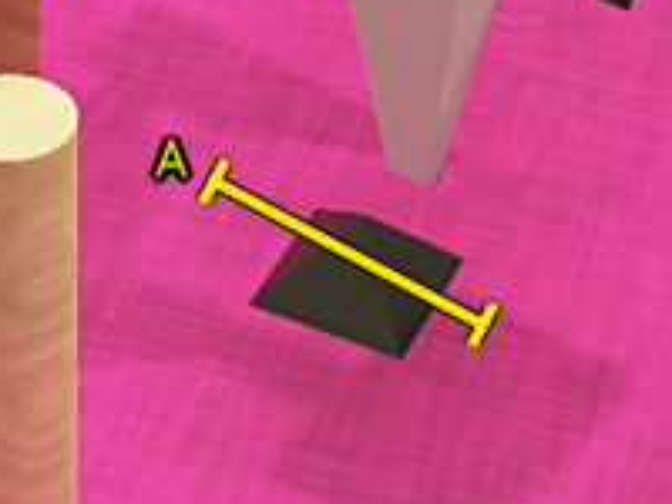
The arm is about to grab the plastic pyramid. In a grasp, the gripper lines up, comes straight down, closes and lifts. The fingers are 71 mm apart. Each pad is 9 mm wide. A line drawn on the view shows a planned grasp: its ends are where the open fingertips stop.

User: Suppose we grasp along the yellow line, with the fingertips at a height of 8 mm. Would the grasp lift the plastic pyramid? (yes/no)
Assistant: no
